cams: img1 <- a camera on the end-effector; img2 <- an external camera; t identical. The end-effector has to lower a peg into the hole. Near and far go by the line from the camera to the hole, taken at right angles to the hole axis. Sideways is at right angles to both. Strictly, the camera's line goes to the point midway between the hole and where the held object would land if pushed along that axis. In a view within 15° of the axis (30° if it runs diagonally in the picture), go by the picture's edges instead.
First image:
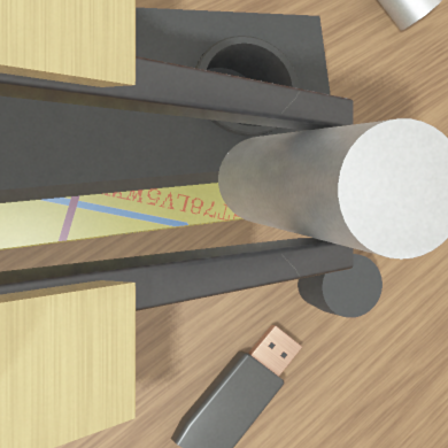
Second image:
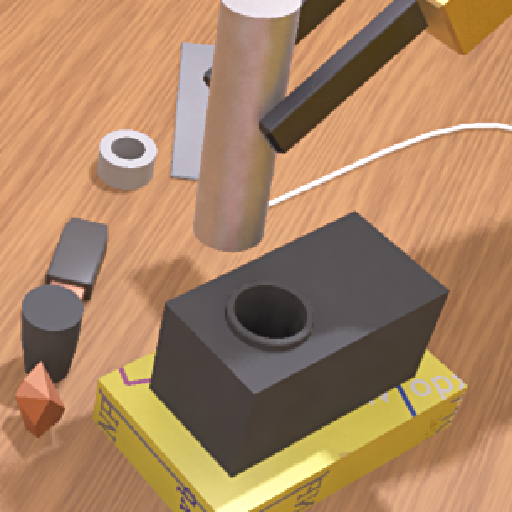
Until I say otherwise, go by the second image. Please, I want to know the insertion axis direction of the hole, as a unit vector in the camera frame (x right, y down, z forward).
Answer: [0.00, 0.68, 0.73]
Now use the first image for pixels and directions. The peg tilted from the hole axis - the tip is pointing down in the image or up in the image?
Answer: Up
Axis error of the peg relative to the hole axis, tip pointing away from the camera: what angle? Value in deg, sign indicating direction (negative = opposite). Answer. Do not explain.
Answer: 5
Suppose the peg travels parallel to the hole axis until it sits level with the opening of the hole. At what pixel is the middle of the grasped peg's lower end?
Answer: (252, 183)
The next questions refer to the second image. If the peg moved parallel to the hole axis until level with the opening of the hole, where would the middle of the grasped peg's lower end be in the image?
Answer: (222, 255)
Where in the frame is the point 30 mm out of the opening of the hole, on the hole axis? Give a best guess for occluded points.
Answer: (290, 238)
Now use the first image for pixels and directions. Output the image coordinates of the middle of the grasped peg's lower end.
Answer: (264, 179)
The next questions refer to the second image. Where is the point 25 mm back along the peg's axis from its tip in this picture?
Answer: (237, 161)
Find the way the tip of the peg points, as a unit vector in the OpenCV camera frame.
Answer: [0.03, 0.76, 0.65]
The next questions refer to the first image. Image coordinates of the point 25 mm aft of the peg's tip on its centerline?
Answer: (297, 181)
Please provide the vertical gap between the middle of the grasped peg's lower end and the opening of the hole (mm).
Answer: 11
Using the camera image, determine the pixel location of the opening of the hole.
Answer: (250, 84)
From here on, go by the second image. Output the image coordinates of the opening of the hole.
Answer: (270, 311)
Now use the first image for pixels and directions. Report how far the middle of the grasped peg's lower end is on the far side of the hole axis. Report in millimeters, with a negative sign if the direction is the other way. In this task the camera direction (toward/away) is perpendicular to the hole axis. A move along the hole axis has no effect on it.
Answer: -13
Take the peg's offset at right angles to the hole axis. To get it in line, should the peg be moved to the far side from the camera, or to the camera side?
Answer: To the far side from the camera, 13 mm.
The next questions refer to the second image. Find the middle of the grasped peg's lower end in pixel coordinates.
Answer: (227, 230)
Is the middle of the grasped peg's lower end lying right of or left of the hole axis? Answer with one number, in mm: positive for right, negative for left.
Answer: -17
